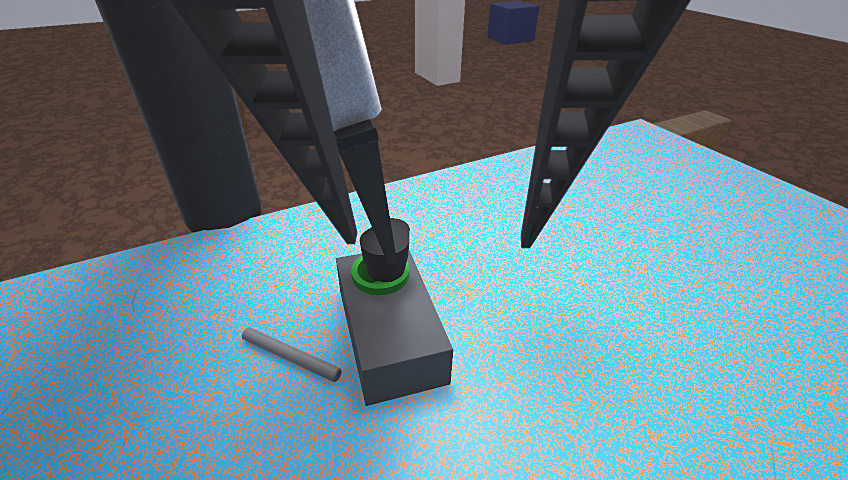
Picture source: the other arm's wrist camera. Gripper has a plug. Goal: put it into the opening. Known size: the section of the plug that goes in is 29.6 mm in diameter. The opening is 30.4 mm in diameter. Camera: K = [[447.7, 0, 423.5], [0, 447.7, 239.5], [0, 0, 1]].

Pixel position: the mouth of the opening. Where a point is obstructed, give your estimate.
(380, 268)

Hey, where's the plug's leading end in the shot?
(386, 269)

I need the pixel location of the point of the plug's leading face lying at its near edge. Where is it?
(386, 281)

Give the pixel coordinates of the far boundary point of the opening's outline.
(379, 254)

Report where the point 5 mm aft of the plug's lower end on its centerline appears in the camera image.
(385, 263)

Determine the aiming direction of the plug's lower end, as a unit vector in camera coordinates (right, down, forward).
[-0.01, 0.79, 0.61]

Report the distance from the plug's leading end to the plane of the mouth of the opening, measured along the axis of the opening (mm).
0.1 mm

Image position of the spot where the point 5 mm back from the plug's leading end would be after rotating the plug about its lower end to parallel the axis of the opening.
(385, 263)

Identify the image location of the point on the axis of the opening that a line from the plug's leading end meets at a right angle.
(380, 268)

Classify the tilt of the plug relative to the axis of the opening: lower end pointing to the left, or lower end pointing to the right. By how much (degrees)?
0°

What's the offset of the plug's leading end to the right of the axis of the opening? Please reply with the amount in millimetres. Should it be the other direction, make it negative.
3.7

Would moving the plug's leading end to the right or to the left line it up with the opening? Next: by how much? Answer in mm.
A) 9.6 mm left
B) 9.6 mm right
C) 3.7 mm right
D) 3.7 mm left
D

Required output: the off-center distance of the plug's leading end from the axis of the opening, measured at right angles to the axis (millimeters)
4.0 mm

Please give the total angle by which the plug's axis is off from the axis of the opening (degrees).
0°
